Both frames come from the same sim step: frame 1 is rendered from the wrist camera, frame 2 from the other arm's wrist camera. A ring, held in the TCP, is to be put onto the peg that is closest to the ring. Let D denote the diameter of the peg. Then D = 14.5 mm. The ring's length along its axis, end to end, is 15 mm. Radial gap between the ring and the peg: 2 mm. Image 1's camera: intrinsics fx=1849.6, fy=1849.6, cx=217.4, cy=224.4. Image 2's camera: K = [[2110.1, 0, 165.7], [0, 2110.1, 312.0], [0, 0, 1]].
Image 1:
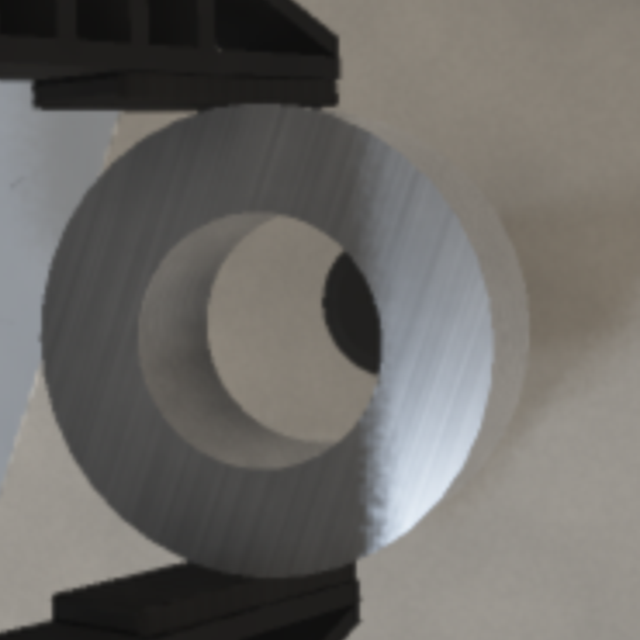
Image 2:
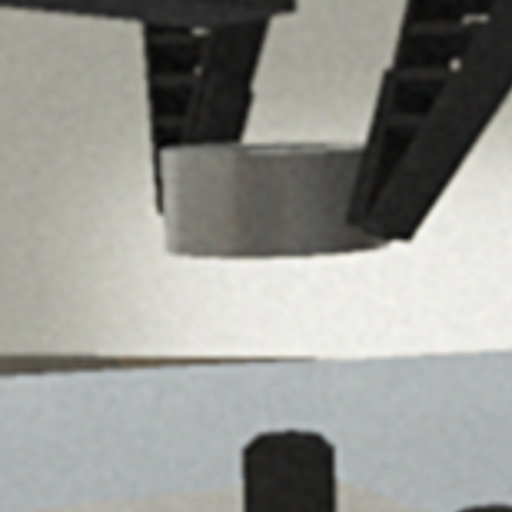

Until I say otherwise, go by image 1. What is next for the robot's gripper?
It's lined up and straight, so guide it straight on.
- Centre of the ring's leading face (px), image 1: x=316, y=326
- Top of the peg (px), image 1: x=390, y=304
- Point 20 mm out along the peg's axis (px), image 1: x=333, y=317
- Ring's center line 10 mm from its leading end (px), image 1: x=279, y=335
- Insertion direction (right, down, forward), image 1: [0.33, -0.02, 0.94]
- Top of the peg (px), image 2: x=288, y=435
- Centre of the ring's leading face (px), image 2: x=278, y=249
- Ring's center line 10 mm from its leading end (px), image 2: x=276, y=182
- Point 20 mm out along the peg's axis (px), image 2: x=285, y=306
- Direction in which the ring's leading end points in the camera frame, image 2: [0.03, 0.99, 0.12]
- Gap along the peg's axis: 28.8 mm
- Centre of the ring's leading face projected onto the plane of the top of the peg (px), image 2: x=282, y=436
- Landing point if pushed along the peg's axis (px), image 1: x=400, y=305
